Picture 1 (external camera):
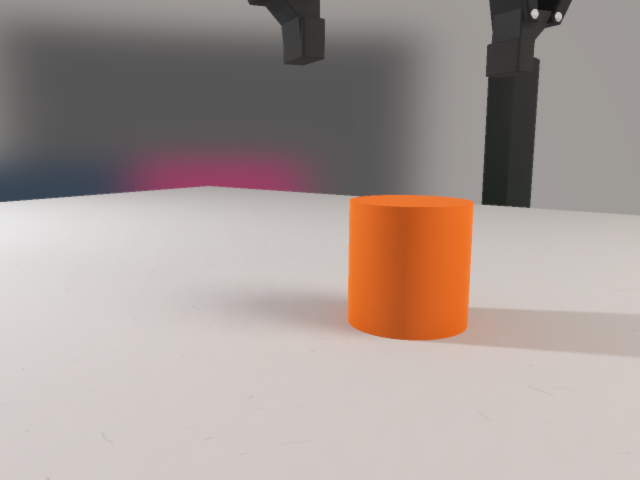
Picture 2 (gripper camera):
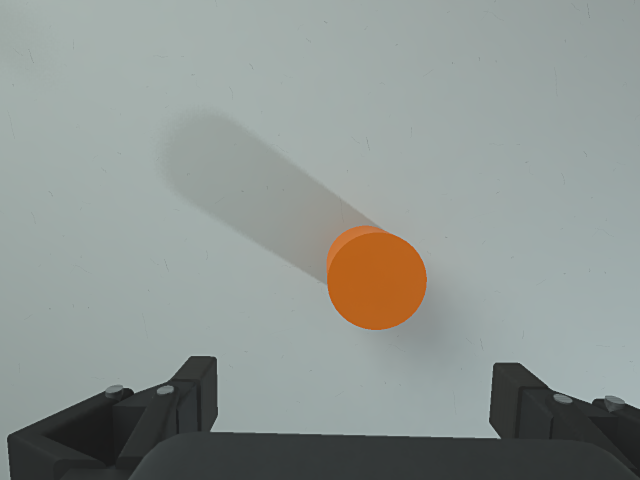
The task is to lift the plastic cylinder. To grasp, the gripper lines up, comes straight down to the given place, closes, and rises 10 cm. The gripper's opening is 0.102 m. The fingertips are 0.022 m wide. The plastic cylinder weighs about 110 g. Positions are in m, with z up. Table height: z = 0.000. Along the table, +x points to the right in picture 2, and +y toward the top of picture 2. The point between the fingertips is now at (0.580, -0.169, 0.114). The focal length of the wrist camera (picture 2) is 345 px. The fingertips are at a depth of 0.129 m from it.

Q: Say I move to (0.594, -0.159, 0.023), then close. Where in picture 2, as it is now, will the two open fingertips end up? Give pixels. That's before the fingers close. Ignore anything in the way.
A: (283, 295) and (444, 298)

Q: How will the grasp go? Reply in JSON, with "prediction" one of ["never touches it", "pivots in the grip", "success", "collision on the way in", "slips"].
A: {"prediction": "success"}
